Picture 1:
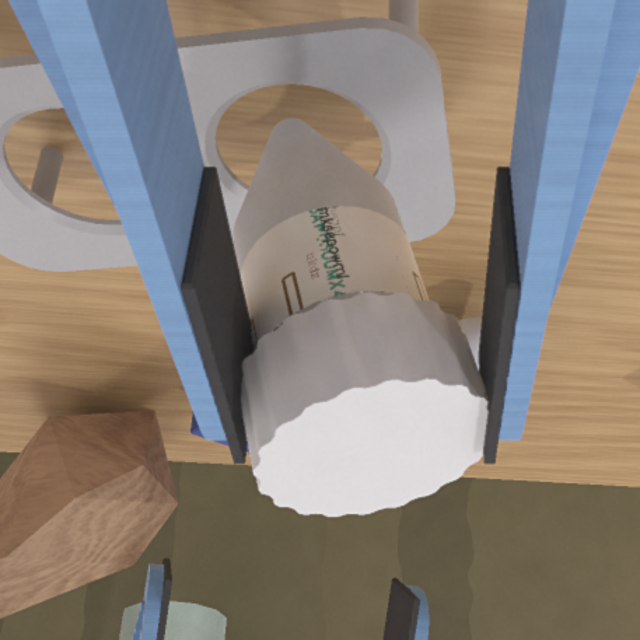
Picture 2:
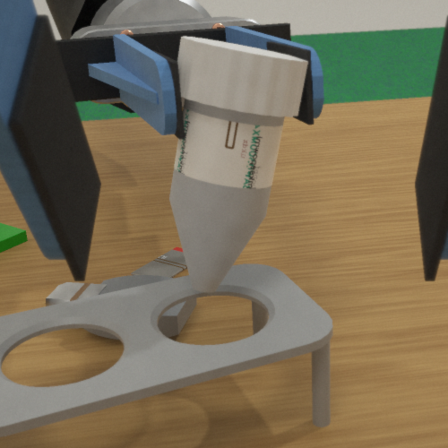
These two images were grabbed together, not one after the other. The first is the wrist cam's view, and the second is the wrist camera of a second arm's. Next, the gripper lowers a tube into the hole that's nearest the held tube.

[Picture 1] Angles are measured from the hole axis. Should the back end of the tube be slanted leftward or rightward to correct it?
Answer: It should be slanted leftward.
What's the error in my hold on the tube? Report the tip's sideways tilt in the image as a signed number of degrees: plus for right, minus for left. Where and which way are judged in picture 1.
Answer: -13°
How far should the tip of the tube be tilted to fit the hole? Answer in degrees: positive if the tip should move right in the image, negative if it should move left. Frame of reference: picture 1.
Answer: +13°
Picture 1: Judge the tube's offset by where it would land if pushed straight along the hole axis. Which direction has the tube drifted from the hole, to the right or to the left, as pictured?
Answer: It has drifted to the left.
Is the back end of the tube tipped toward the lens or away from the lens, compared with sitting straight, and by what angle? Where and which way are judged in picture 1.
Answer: Toward the lens, 7°
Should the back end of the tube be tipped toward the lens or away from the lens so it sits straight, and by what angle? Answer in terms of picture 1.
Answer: Away from the lens, 7°
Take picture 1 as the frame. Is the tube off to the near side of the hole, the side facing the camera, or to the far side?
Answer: near
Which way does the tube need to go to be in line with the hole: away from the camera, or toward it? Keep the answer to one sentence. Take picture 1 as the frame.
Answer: It needs to go away from the camera.
